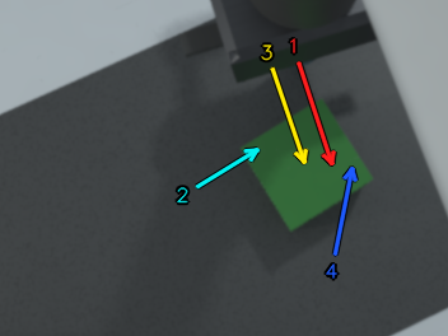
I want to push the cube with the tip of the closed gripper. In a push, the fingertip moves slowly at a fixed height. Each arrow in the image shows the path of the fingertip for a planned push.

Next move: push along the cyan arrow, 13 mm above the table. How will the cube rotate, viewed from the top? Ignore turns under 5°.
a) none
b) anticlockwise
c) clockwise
c
